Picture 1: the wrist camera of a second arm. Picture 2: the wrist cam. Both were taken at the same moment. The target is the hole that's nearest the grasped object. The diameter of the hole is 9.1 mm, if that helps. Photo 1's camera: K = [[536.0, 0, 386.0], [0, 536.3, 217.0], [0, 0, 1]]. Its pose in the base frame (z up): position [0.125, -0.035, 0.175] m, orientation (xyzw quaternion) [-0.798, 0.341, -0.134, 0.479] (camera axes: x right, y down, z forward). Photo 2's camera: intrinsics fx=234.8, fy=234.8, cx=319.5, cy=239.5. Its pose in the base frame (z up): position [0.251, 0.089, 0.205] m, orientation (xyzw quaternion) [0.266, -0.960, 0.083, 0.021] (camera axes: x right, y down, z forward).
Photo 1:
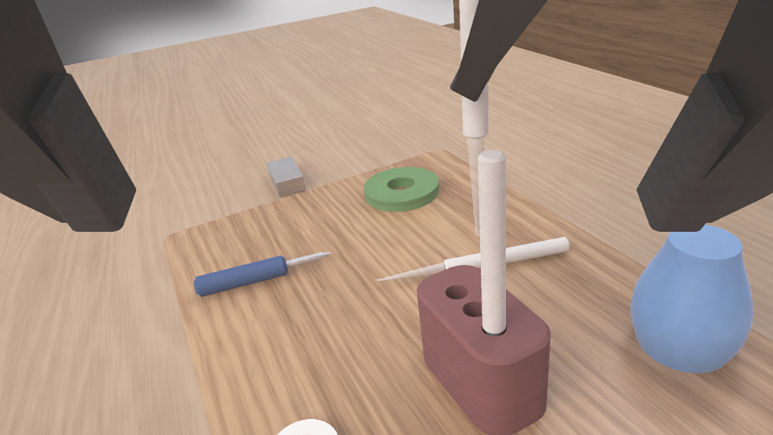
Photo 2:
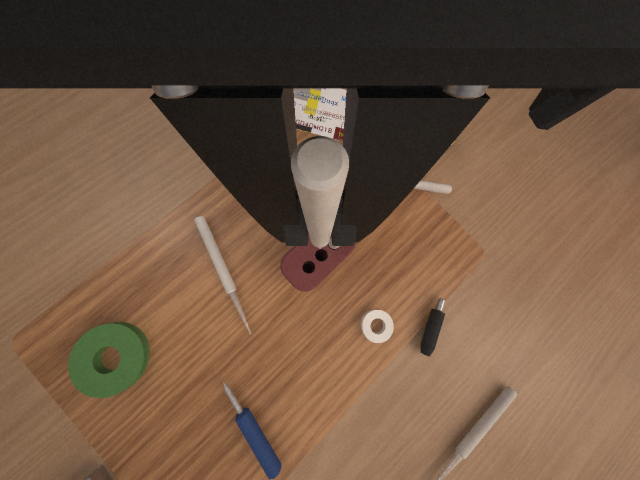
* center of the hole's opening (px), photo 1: x=474, y=309
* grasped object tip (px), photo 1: x=477, y=235
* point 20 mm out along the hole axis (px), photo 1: x=472, y=266
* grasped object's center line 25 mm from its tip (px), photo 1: x=476, y=169
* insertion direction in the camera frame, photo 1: [0.11, 0.86, 0.51]
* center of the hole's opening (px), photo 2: x=321, y=255
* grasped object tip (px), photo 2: x=320, y=248
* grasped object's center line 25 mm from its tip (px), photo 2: x=320, y=242
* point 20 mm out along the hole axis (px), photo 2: x=324, y=252
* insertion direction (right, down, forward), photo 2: [-0.08, 0.15, 0.99]
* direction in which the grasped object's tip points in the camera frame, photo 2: [0.00, 0.15, 0.99]
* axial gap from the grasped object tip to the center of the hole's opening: 31.2 mm
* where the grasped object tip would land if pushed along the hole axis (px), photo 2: x=316, y=253
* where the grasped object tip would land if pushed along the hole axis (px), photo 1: x=479, y=303

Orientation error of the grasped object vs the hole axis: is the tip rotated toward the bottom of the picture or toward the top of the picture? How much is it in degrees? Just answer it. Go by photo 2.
0 degrees

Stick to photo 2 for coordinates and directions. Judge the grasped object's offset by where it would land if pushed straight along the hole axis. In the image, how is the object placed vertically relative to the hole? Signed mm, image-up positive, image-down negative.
+1.4 mm

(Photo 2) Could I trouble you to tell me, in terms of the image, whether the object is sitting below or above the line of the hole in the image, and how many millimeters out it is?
Above, 1.4 mm

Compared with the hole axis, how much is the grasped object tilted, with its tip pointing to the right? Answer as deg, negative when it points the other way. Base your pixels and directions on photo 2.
+5

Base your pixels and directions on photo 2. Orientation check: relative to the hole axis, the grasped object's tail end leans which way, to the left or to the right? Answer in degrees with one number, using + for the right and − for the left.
-5
